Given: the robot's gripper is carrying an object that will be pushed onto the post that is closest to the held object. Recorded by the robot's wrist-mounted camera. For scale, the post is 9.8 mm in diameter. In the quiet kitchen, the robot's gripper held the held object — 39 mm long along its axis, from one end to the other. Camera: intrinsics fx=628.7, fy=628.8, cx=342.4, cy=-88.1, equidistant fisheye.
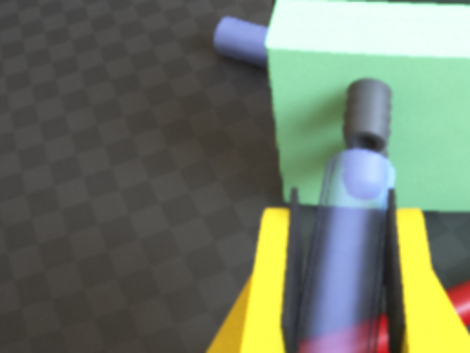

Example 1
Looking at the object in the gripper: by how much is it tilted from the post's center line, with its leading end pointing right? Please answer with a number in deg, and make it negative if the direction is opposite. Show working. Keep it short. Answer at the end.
Leading end at [359, 170]
30 mm back along its center line: [338, 315]
If it were straight, that would be at [346, 318]
The difference has a component of 7.7 px left
At about 6.57 px/mm, that's 7.7 / 6.57 = 1.2 mm
Its tail end leans asin(1.2 / 30) = 2° that way, so its leading end points right
Final answer: +2
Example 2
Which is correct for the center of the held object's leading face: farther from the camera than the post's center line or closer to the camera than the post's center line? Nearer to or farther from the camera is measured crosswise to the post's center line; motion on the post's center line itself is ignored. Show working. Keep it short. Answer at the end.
Leading end at [359, 170], post at [365, 143]
Gap along the axis ≈ 8.5 mm
Pushed straight on, it lands at [362, 135]
Its miss has a component of 8.3 px closer to the camera
Scale that way ≈ 3.21 px/mm
Offset = 8.3 / 3.21 = 2.6 mm
Final answer: closer
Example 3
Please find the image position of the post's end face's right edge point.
[384, 145]
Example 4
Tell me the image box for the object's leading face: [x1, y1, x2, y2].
[326, 148, 394, 190]
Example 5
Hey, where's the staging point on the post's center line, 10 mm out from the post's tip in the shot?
[362, 184]
